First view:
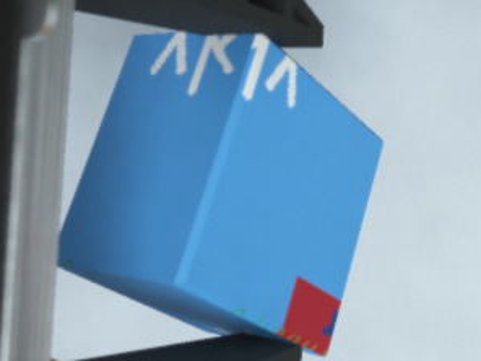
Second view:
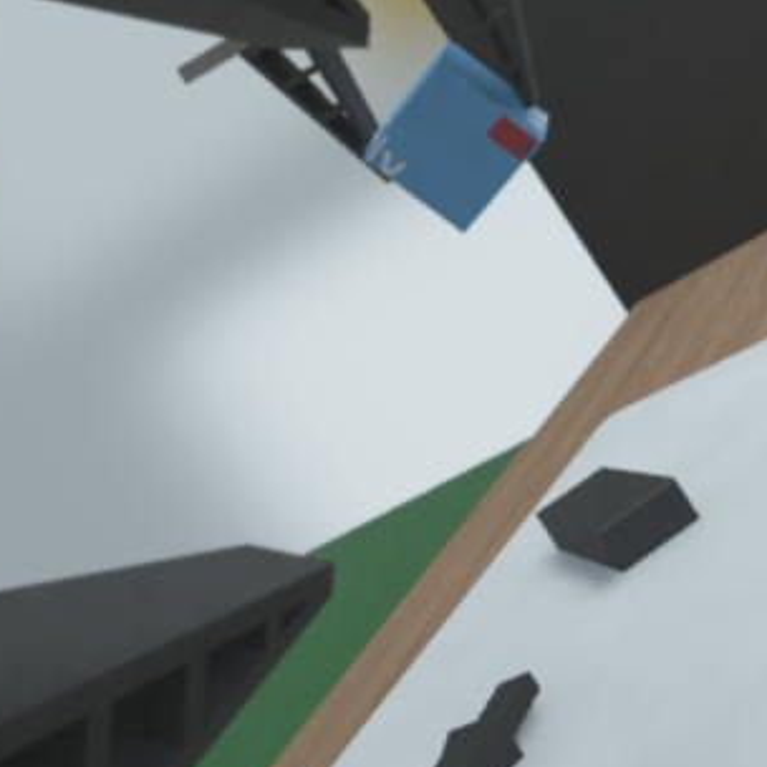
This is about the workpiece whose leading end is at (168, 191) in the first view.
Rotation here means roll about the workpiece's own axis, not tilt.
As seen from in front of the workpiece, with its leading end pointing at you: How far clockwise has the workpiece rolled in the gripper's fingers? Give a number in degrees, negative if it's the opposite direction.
-22
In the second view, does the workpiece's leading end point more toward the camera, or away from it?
Toward
